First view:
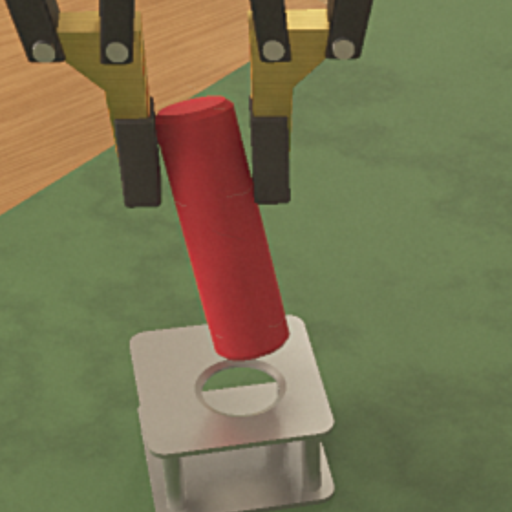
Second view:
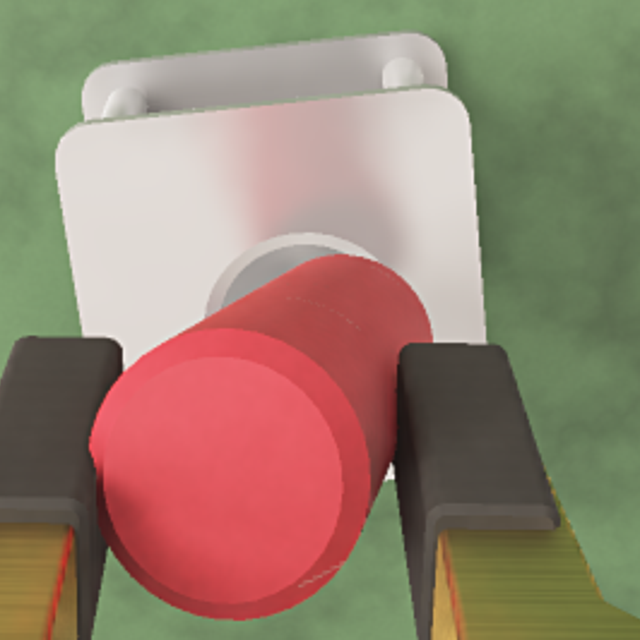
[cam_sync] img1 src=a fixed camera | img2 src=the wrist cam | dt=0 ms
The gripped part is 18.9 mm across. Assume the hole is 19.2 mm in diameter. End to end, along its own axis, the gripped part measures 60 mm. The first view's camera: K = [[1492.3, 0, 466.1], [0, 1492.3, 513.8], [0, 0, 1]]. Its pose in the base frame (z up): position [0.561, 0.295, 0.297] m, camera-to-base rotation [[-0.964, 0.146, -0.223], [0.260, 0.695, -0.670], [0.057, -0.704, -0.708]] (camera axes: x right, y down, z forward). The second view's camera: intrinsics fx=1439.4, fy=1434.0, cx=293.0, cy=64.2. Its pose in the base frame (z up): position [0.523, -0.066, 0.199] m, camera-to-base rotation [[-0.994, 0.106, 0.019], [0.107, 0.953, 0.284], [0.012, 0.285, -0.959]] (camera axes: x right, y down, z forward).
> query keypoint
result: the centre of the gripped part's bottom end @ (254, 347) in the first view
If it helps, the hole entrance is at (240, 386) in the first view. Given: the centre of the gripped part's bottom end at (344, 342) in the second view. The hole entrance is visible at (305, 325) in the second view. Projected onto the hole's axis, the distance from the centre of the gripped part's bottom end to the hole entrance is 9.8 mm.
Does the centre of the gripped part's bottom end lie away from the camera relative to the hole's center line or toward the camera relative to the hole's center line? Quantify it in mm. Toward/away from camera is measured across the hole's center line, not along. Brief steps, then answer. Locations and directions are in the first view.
The first view: tip at (254, 347), hole at (240, 386)
The second view: tip at (344, 342), hole at (305, 325)
Let g be the gap along the axis, d the offset away from the first view's camera, and s the offset to the right in the first view
s ≈ 3.9 mm
In the first view it looks 9.4 mm out along the axis: 0.76 g + 0.65 d = 9.4
In the second view it looks 1.9 mm out along the axis: 0.45 g - 0.89 d + 0.05 s = 1.9
Solving: g = 9.8 mm, d = 3.0 mm
Final answer: Away, 3.0 mm

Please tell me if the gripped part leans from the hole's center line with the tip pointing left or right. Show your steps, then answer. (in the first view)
Tip at (254, 347)
50 mm back along its center line: (202, 148)
If it were straight, that would be at (244, 172)
The difference has a component of 40.8 px left
At about 4.45 px/mm, that's 40.8 / 4.45 = 9.2 mm
Its back end leans asin(9.2 / 50) = 11° that way, so its tip points right
Final answer: Right

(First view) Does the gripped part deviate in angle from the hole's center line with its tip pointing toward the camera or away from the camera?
Toward
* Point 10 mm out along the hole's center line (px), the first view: (238, 355)
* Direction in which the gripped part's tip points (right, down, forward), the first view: [0.17, 0.87, 0.46]
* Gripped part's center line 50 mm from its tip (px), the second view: (251, 445)
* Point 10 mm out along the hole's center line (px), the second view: (307, 369)
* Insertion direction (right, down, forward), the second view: [-0.01, -0.28, 0.96]
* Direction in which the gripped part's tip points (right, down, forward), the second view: [0.17, 0.04, 0.98]
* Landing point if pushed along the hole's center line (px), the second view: (340, 301)
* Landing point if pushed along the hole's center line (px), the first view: (255, 378)

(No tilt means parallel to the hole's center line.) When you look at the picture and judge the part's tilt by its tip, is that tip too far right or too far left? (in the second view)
The tip is too far right.

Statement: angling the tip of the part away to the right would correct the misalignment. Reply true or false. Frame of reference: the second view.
false
